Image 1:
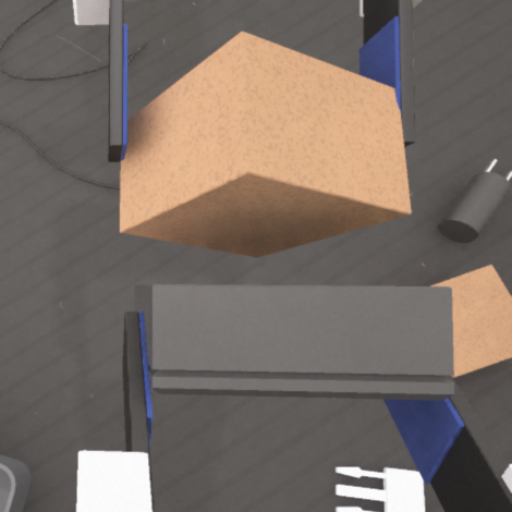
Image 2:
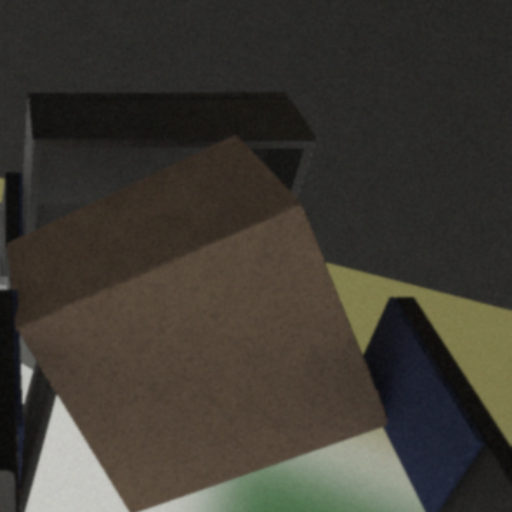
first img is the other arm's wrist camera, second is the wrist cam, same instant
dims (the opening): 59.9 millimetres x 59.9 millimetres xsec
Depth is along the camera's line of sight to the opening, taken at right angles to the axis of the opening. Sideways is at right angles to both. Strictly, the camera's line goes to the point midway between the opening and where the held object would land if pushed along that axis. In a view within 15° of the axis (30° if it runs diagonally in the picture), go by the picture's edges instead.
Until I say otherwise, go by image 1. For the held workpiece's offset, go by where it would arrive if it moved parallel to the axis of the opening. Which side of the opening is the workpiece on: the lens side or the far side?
the far side
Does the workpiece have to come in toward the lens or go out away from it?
in
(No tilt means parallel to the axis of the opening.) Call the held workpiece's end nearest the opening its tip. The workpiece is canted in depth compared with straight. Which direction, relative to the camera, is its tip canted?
Toward the camera
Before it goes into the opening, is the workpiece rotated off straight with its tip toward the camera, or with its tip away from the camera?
It's rotated with its tip toward the camera.
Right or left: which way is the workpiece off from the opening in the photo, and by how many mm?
Left, 1.4 mm
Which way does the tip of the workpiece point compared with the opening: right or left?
Right
